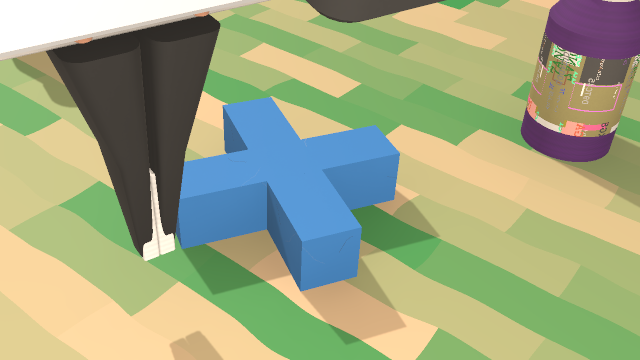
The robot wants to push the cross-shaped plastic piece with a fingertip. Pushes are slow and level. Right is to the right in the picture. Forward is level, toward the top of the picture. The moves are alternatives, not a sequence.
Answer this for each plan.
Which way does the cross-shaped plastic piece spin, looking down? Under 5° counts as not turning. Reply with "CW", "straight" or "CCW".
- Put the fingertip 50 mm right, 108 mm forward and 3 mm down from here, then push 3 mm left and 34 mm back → CCW
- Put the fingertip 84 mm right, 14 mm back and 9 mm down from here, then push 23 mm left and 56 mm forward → CCW
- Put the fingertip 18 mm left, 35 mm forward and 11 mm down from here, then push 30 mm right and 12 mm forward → straight
